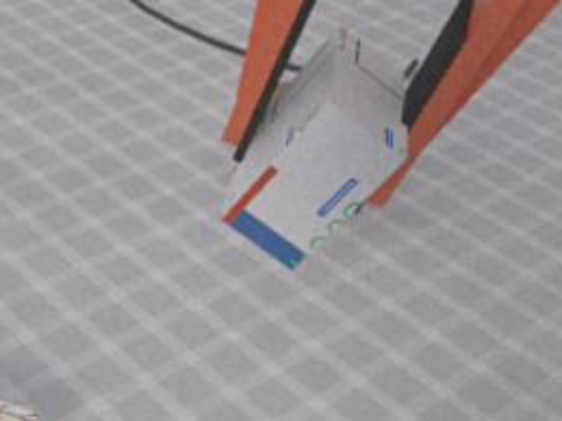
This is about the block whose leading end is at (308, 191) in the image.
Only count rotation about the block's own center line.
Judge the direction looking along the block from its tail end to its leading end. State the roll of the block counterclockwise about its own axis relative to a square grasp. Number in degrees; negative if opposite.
16
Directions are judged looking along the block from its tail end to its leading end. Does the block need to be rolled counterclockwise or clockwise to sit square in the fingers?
clockwise
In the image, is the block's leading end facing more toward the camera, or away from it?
toward
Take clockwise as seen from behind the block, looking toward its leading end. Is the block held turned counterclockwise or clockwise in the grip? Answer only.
counterclockwise
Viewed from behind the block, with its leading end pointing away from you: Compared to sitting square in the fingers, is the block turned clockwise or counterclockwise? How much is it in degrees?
counterclockwise, 16 degrees
